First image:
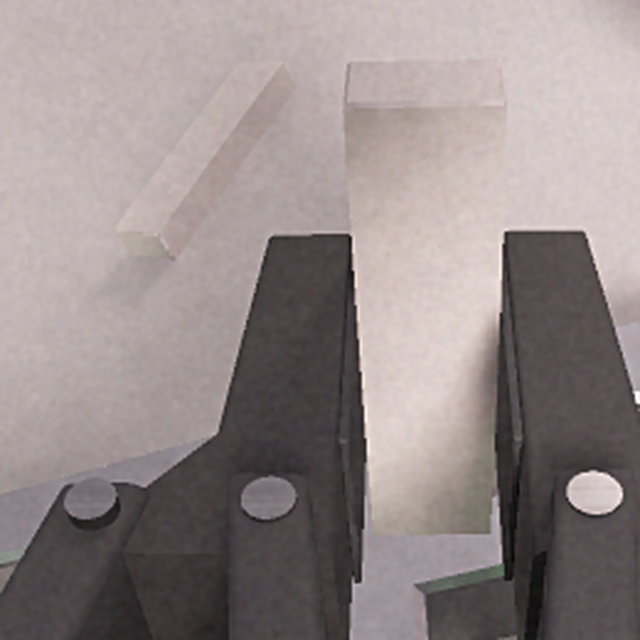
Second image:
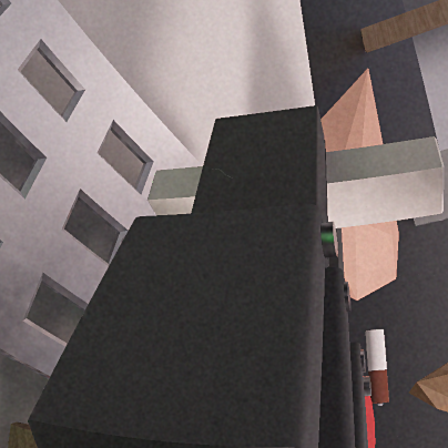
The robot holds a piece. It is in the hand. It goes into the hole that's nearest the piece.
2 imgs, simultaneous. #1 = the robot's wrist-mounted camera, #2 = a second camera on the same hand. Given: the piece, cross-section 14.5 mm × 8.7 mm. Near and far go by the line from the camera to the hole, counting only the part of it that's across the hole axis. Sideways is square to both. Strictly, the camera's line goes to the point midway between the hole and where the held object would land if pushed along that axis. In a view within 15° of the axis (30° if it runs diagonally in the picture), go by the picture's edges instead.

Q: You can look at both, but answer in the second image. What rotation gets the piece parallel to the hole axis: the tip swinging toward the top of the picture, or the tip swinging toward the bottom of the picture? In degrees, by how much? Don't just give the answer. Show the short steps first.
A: Tip at (162, 206)
50 mm back along its center line: (390, 183)
If it were straight, that would be at (374, 154)
The difference has a component of 32.8 px toward the bottom of the picture
At about 5.16 px/mm, that's 32.8 / 5.16 = 6.4 mm
Its back end leans asin(6.4 / 50) = 7° that way, so its tip points toward the top of the picture
Answer: 7° down
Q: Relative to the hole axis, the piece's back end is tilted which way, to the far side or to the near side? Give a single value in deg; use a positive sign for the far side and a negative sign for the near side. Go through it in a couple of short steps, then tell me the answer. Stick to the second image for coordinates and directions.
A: If it were straight, the piece would be seen about 49° from end-on
It's seen about 66° from end-on
Its back end leans 66 - 49 = 17° to the far side, so its tip points to the near side
Answer: 17
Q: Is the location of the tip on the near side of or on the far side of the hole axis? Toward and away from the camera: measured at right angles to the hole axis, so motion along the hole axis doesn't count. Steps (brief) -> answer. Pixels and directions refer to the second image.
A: The second image: tip at (162, 206), hole at (96, 230)
The first image: tip at (431, 510), hole at (476, 608)
Let g be the gap along the axis, d the offset away from the second image's camera, and s the offset downward in the second image
s ≈ -2.7 mm
In the second image it looks 15.6 mm out along the axis: 0.66 g + 0.75 d + 0.01 s = 15.6
In the first image it looks 1.6 mm across the axis (right is positive): 0.94 d + 0.35 s = 1.6
Solving: g = 20.6 mm, d = 2.7 mm
Answer: far side
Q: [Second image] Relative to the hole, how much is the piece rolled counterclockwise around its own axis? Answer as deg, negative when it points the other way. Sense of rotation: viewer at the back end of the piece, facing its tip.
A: -3
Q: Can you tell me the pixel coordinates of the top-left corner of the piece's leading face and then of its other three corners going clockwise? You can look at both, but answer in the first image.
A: (378, 487), (484, 485), (487, 533), (377, 535)
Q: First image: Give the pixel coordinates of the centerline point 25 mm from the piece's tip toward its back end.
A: (429, 364)
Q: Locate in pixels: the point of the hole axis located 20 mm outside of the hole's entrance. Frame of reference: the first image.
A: (433, 537)
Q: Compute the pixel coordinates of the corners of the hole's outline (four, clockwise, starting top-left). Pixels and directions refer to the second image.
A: (81, 195), (123, 231), (111, 263), (67, 228)
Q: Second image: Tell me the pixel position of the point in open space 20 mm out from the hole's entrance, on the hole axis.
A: (155, 219)
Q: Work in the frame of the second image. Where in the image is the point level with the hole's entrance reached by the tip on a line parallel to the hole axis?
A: (102, 218)
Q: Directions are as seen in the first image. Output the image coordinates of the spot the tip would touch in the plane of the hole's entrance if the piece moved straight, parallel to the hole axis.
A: (475, 584)
